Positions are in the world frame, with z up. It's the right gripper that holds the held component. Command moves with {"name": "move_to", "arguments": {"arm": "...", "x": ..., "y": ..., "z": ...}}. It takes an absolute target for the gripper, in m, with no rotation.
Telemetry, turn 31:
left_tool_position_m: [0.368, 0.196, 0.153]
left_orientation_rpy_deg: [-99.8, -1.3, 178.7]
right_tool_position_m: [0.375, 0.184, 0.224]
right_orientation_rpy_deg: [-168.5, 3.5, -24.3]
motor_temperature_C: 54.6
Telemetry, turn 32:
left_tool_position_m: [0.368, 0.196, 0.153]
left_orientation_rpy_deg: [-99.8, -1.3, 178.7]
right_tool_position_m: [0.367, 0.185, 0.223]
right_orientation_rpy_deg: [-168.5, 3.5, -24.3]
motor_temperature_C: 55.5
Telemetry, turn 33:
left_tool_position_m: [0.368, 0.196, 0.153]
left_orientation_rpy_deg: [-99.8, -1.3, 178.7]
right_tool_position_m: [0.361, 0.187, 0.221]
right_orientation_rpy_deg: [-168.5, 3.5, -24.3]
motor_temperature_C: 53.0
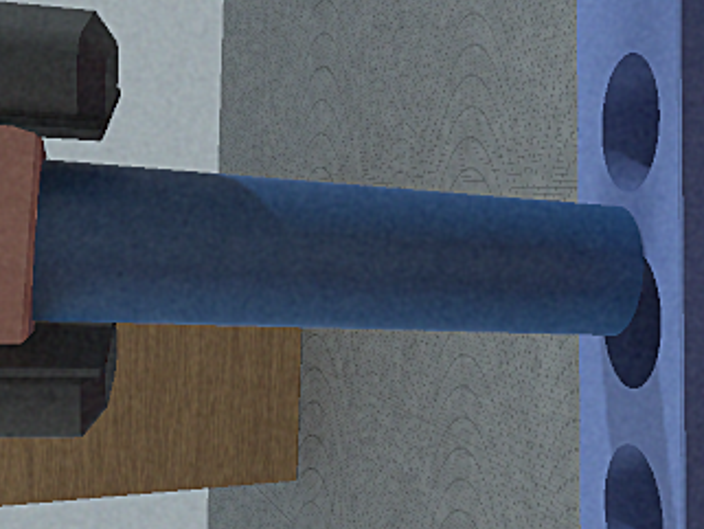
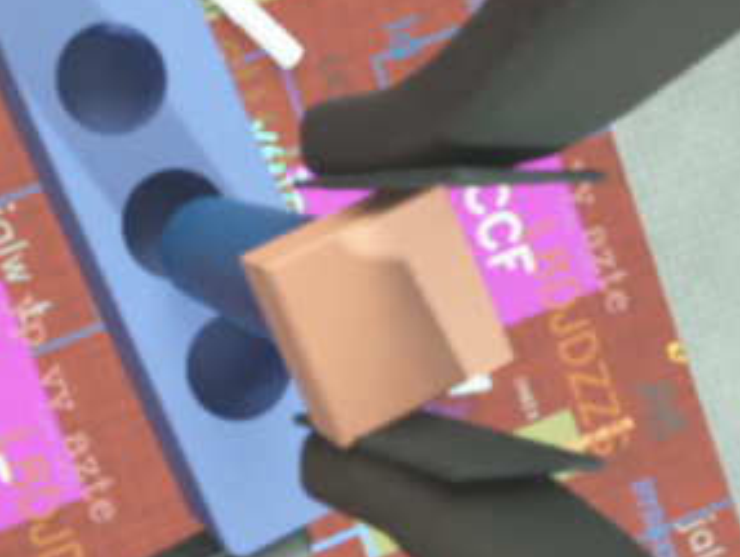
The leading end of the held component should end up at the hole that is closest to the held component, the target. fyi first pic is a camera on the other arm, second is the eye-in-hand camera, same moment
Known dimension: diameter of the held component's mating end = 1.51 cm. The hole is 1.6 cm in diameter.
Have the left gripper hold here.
{"name": "move_to", "arguments": {"arm": "left", "x": 0.368, "y": 0.196, "z": 0.153}}
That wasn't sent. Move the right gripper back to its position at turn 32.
{"name": "move_to", "arguments": {"arm": "right", "x": 0.367, "y": 0.185, "z": 0.223}}
